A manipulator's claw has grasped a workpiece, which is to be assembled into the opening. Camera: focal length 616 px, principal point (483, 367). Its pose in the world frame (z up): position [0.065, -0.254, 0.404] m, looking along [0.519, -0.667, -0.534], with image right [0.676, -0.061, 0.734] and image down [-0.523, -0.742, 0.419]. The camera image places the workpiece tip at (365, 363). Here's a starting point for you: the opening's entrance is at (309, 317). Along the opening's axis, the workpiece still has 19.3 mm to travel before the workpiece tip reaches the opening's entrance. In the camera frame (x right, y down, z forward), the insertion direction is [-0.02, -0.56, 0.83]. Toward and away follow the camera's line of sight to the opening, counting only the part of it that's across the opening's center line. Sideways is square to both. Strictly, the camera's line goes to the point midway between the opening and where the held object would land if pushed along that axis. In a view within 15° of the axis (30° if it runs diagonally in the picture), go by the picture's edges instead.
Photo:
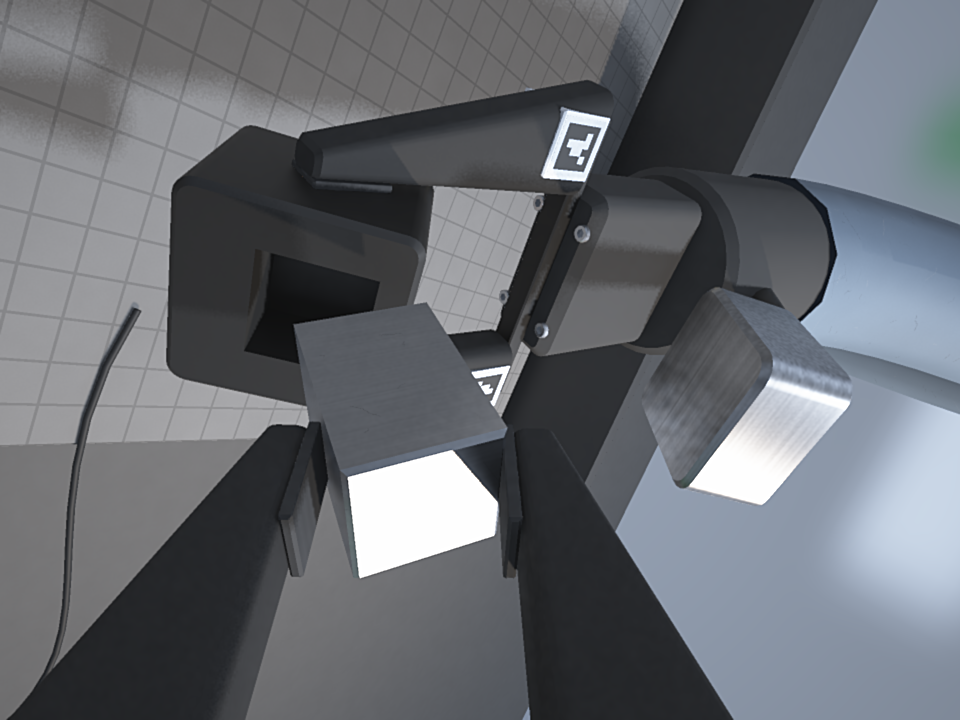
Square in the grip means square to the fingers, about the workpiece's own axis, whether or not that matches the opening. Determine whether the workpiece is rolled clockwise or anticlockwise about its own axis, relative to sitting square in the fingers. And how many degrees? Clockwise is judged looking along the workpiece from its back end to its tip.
clockwise, 0.7°
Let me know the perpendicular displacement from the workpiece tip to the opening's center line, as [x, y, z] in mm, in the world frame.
[-10.1, 0.0, -10.3]
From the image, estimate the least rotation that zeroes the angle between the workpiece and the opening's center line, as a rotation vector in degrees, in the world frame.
[-6, -21, -2]
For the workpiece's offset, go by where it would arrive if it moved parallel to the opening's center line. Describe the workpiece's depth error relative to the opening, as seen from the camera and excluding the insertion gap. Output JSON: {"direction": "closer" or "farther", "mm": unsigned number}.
{"direction": "closer", "mm": 6}
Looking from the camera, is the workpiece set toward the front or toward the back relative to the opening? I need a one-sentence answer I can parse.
It is set toward the front.
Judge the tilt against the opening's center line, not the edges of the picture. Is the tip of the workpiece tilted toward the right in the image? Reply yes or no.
no
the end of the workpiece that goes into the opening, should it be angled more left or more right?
right
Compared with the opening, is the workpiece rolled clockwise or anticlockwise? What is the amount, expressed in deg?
anticlockwise, 15.0°
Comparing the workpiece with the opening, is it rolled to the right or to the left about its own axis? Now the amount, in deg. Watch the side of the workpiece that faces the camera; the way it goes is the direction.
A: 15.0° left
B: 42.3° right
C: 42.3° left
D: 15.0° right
A
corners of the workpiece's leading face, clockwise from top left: (298, 325), (420, 304), (421, 395), (313, 420)
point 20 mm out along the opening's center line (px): (287, 371)
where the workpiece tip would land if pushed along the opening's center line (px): (377, 312)
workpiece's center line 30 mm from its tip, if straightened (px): (338, 479)
